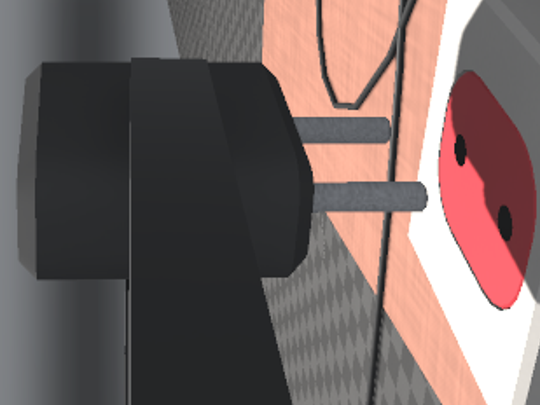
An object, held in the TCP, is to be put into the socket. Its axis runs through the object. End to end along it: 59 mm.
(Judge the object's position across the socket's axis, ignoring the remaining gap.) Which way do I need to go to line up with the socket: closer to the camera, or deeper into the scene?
Closer to the camera.
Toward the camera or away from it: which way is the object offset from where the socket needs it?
Away
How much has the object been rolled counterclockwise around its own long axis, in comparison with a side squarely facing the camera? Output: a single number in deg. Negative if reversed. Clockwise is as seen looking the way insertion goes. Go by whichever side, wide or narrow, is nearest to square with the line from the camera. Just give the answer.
-32.1
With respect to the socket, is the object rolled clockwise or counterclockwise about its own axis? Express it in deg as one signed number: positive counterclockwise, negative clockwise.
1.3
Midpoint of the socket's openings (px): (481, 184)
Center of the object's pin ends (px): (405, 161)
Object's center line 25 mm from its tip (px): (243, 162)
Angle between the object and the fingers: 87.4 degrees
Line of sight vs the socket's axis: 68.7 degrees
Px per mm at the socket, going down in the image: 6.8
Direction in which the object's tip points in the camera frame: [1.00, 0.00, 0.05]
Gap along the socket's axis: 10.2 mm
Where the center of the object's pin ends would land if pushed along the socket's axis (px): (470, 161)
